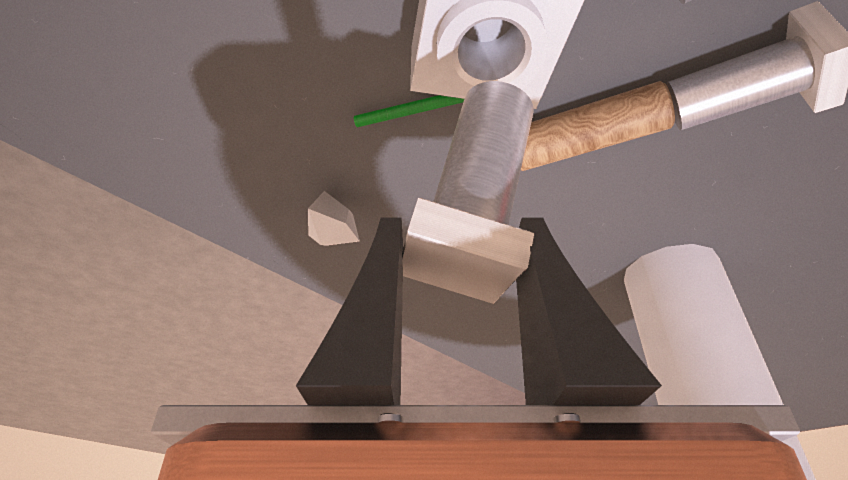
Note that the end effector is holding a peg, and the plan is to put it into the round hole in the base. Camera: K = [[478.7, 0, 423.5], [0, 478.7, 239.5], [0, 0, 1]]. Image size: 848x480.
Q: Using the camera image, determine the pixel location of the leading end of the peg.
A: (498, 107)
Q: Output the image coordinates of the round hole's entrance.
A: (491, 54)
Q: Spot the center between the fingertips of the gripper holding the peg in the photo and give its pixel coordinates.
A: (459, 232)
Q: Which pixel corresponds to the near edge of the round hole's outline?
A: (487, 23)
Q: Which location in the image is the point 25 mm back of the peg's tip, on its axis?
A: (482, 166)
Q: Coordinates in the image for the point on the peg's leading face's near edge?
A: (493, 81)
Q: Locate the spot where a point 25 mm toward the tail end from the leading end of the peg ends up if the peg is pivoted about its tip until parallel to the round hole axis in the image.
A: (505, 159)
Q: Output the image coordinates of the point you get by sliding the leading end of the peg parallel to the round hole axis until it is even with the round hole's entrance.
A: (491, 59)
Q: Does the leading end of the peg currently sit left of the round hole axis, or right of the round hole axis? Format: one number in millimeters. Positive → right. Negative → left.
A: -0.4
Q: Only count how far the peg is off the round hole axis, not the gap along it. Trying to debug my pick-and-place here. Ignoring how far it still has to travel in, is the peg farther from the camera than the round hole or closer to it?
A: Farther
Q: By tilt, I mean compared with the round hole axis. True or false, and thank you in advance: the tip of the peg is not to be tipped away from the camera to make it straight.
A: False
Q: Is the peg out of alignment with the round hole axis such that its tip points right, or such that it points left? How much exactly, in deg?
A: 17 degrees right
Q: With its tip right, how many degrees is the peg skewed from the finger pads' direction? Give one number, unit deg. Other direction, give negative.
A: 15
